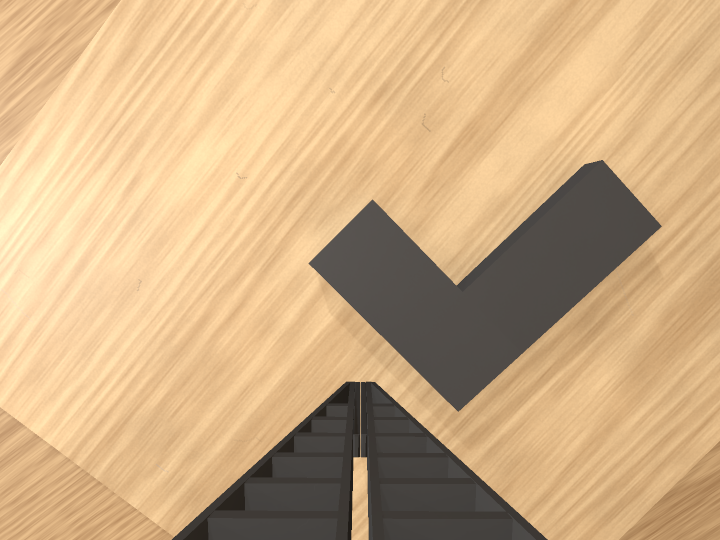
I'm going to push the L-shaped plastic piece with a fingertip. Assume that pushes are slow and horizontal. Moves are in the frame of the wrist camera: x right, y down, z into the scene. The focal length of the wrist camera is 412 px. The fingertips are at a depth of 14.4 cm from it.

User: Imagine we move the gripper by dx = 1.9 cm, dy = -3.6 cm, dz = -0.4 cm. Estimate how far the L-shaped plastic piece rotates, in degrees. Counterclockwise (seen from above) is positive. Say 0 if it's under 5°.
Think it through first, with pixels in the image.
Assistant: The push goes from [360, 390] to [416, 288].
In the image, it goes mostly up.
The center of mass is at [477, 284].
The push's line passes left of the center of mass.
Pushing up, left of the center of mass, turns it clockwise.
Answer: -14

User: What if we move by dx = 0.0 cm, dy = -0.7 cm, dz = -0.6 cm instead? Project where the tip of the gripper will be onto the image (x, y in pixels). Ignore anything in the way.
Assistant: [360, 373]
